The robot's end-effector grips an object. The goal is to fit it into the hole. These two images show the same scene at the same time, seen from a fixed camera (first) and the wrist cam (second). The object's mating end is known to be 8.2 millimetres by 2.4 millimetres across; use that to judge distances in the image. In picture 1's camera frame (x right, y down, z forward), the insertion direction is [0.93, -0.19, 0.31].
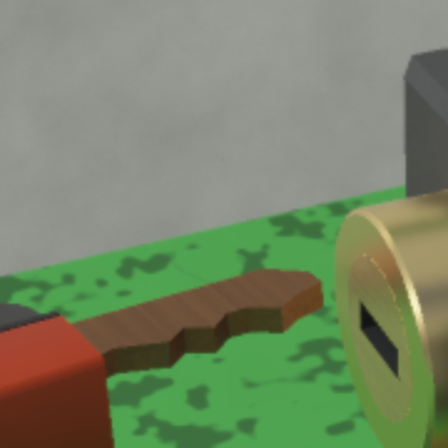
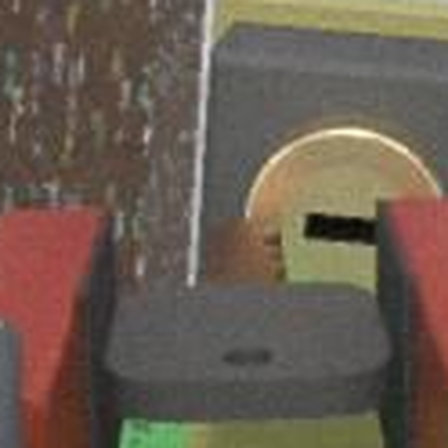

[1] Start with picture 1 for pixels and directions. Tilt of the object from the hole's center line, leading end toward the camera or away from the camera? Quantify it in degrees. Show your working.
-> Leading end at (316, 288)
10 mm back along its center line: (210, 319)
If it were straight, that would be at (205, 312)
The difference has a component of 2.6 px toward the camera
At about 2.92 px/mm, that's 2.6 / 2.92 = 0.9 mm
Its tail end leans asin(0.9 / 10) = 5° that way, so its leading end points away from the camera
=> away, 5°
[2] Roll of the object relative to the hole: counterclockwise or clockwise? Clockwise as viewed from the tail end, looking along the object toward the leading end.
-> counterclockwise
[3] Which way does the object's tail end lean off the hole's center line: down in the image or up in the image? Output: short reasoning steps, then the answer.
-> Leading end at (316, 288)
10 mm back along its center line: (210, 319)
If it were straight, that would be at (205, 312)
The difference has a component of 7.5 px down in the image
At about 11.84 px/mm, that's 7.5 / 11.84 = 0.6 mm
Its tail end leans asin(0.6 / 10) = 3° that way, so its leading end points up in the image
=> down
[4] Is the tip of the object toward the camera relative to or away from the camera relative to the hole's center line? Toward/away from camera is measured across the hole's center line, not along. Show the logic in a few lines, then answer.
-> Picture 1: leading end at (316, 288), hole at (379, 339)
Picture 2: leading end at (244, 229), hole at (345, 229)
Let g be the gap along the axis, d the offset away from picture 1's camera, and s the offset downward in picture 1
s ≈ -5.3 mm
In picture 1 it looks 4.3 mm out along the axis: 0.95 g + 0.3 d = 4.3
In picture 2 it looks -10.7 mm across the axis (right is positive): -0.82 d + 0.57 s = -10.7
Solving: g = 1.6 mm, d = 9.4 mm
=> away
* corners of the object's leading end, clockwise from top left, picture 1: (309, 271), (321, 281), (324, 306), (311, 296)
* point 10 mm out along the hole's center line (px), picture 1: (265, 365)
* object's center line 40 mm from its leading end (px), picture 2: (249, 372)
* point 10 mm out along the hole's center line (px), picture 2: (341, 256)
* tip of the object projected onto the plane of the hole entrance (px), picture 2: (246, 225)
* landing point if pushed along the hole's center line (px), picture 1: (333, 285)
